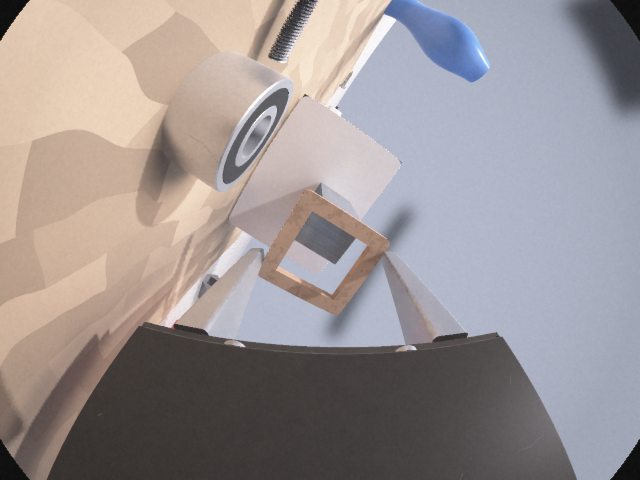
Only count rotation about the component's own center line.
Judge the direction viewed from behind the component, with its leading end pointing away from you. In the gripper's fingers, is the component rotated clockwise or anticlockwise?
Clockwise
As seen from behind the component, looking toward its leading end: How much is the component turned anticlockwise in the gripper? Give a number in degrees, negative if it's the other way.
-31.0
